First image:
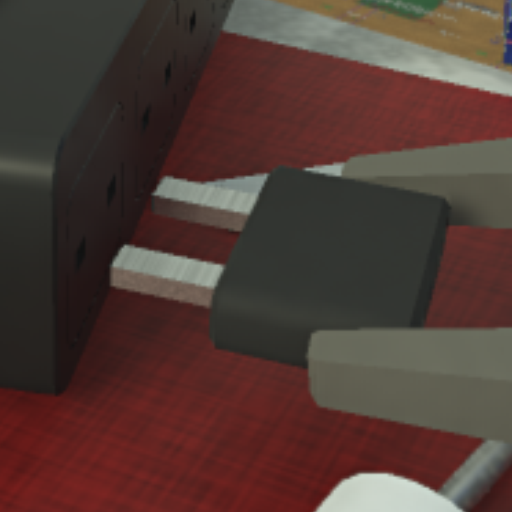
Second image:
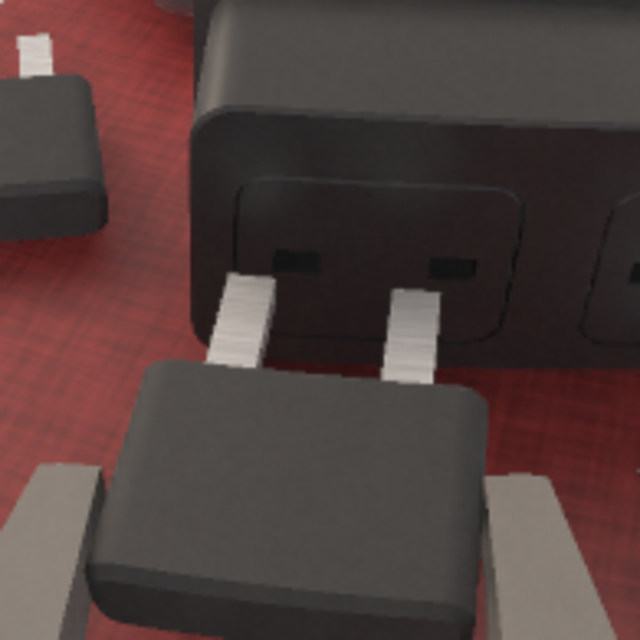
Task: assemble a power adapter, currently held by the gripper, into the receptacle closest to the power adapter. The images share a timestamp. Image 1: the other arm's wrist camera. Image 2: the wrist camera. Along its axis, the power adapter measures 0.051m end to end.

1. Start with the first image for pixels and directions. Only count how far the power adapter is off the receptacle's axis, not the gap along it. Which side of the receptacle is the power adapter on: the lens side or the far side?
the lens side
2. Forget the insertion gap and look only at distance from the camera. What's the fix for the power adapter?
Move it away from the camera.
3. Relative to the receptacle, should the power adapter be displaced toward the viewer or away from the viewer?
Away from the viewer
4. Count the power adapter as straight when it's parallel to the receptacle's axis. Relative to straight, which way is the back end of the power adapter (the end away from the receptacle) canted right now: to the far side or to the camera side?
Camera side
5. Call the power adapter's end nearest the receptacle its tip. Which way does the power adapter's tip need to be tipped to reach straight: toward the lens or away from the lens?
Toward the lens, by 4°.
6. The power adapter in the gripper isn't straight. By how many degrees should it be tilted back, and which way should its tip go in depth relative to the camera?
4°, tip toward the camera
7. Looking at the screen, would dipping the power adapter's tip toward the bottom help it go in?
Yes
